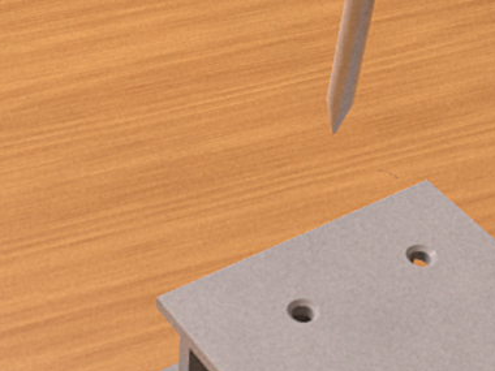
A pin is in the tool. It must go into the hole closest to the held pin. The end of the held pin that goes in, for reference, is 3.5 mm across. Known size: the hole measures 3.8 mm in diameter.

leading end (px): (333, 132)
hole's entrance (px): (303, 310)
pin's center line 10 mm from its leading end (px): (346, 70)
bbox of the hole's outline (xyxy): [291, 302, 315, 319]
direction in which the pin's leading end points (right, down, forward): [-0.06, 0.58, 0.81]
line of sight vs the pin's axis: 50°
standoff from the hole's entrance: 38.3 mm
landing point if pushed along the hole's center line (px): (300, 327)
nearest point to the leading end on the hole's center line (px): (337, 115)

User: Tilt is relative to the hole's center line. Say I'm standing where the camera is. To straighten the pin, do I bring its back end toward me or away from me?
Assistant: Away

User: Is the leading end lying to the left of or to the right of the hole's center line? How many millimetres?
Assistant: 0.0 mm

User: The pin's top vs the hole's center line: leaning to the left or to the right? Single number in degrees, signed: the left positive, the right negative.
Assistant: -1

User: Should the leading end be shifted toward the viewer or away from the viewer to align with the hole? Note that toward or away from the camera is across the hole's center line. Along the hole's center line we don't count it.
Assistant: away

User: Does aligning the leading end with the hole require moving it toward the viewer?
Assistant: no
